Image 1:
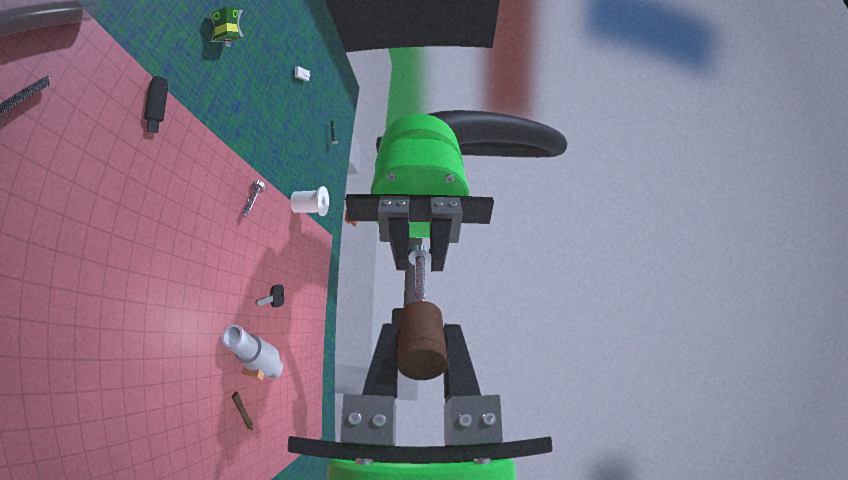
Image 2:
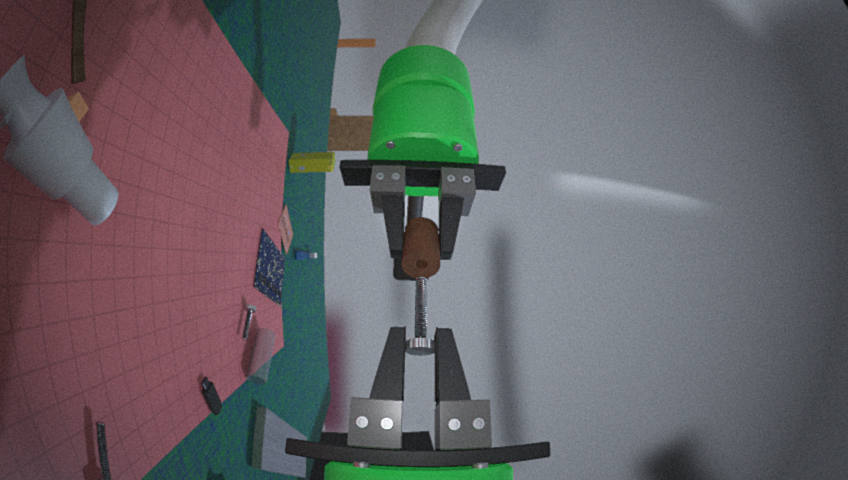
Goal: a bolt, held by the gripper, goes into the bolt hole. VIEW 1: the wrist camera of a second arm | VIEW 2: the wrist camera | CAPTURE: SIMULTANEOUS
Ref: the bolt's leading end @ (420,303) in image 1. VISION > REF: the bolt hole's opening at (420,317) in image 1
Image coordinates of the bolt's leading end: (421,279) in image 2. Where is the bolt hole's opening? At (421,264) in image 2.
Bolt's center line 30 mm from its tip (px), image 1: (420,256)
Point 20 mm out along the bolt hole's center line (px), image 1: (419,289)
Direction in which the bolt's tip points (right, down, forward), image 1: [0.00, 0.69, -0.73]
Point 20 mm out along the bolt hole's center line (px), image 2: (420,297)
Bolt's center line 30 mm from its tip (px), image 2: (420,345)
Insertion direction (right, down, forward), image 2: [0.02, -0.66, 0.75]
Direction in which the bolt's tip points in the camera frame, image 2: [0.02, -0.82, 0.58]
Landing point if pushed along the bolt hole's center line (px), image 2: (421,264)
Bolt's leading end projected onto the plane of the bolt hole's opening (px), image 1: (420,317)

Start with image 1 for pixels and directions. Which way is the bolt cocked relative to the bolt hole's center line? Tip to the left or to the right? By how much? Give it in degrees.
Left, 1°

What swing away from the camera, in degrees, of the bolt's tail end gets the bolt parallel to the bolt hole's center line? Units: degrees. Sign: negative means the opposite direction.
+14

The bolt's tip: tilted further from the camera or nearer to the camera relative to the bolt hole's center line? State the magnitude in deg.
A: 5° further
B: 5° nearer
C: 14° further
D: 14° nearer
C
